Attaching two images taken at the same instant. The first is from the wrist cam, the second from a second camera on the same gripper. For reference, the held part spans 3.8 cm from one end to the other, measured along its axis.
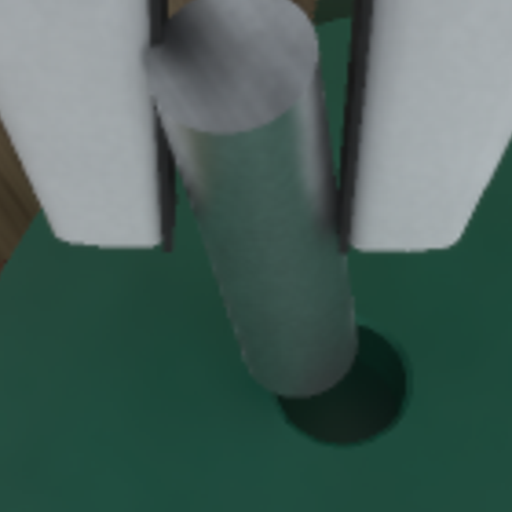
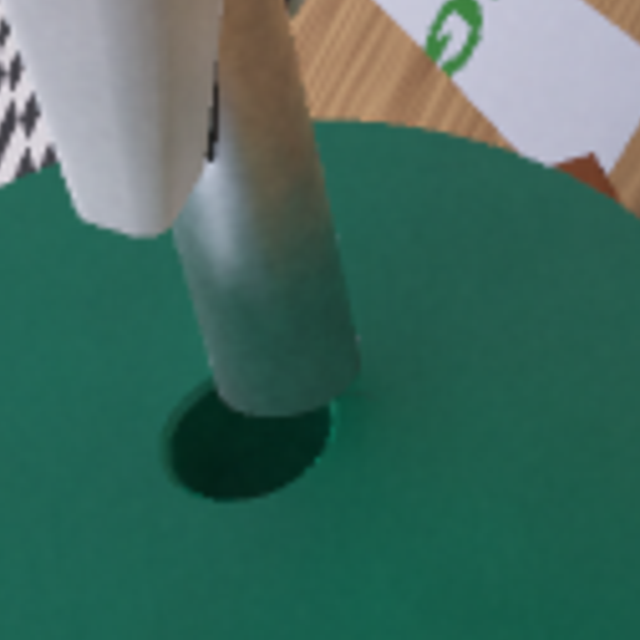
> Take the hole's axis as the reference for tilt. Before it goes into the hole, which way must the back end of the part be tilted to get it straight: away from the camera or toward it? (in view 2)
The back end must be tilted 6° toward the camera.

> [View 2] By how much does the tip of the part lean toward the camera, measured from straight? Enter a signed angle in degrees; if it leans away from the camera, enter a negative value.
6°

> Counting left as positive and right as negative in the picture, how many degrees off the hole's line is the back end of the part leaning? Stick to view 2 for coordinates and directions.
-6°

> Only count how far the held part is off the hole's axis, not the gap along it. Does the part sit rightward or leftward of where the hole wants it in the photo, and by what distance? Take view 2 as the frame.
Rightward, 4.1 mm

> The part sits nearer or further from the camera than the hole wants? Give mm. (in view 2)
Further, 1.6 mm.

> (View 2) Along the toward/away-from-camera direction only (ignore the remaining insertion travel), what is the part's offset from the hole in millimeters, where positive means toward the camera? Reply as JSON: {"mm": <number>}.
{"mm": -1.6}
